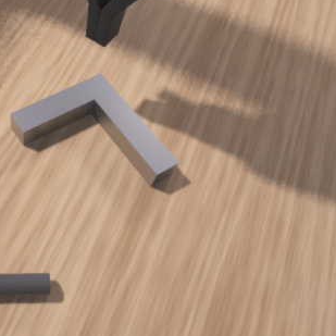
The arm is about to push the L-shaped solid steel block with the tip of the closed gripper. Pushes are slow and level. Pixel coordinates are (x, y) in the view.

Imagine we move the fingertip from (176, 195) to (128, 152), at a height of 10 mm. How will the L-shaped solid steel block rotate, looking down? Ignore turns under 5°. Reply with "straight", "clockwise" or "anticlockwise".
straight
